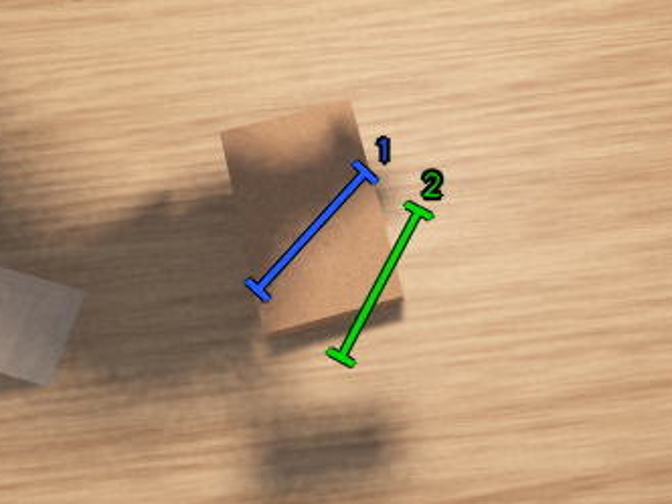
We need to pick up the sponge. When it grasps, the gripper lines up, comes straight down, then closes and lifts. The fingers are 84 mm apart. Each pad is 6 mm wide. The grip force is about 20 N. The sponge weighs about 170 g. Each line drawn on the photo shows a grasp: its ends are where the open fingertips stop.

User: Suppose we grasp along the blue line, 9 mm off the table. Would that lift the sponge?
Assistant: No.
